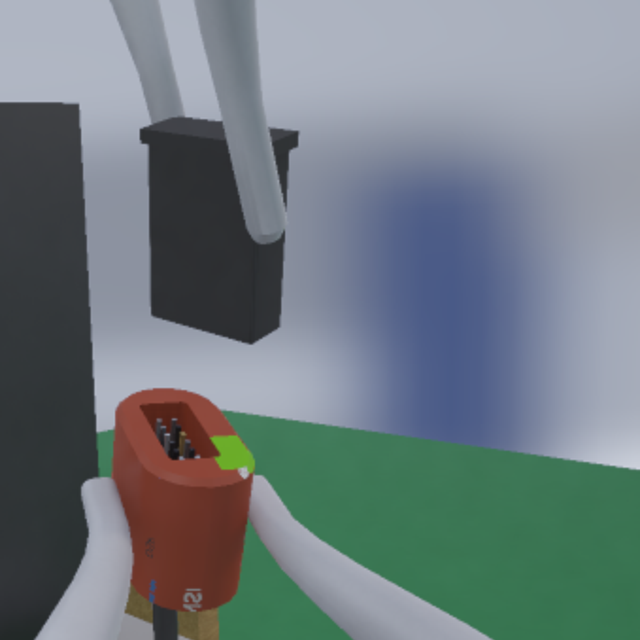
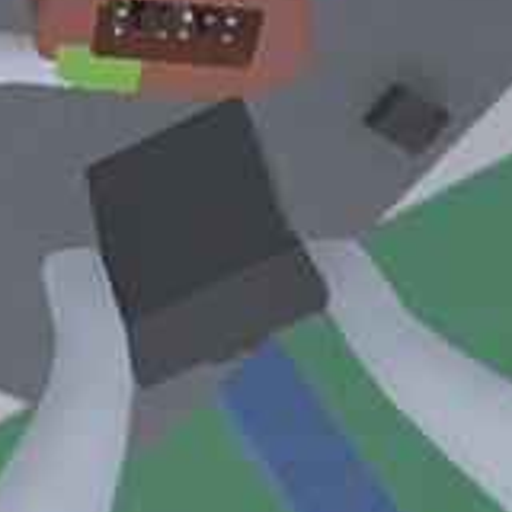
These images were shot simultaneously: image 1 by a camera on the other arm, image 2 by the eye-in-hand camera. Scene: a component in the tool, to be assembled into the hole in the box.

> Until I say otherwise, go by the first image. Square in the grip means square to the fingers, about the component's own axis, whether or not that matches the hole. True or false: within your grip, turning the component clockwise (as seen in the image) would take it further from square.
False
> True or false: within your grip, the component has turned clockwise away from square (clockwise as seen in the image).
False
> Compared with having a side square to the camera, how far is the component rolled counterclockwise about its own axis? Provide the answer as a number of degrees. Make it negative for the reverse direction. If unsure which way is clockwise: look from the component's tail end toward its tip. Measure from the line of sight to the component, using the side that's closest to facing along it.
-35.2
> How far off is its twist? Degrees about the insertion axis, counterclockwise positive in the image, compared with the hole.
+36.5
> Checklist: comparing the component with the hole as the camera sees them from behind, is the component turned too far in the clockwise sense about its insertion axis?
No
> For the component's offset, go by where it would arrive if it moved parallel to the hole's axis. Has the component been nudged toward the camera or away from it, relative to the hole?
Toward it
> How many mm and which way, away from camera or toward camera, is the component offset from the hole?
1.1 mm toward the camera.
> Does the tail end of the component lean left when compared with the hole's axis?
yes
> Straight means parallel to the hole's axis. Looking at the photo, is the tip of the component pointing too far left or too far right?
It's pointing too far right.
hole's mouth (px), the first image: (178, 429)
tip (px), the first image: (213, 322)
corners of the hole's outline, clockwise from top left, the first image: (138, 404), (186, 401), (222, 456), (169, 460)
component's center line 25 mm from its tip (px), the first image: (216, 148)
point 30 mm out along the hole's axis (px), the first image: (196, 240)
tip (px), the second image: (175, 155)
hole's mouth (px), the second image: (176, 33)
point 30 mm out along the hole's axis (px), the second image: (220, 205)
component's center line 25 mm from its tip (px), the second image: (215, 303)
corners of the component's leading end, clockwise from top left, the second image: (82, 167), (239, 91), (268, 144), (114, 217)
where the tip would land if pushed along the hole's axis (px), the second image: (151, 54)
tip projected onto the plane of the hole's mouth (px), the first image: (201, 434)
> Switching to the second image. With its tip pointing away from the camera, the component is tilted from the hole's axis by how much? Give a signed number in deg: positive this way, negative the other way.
5.0
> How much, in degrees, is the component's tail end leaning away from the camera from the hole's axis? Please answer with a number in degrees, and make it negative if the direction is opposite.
-5.0
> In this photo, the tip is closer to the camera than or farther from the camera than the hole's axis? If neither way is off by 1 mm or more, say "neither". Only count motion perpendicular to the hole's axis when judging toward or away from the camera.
farther
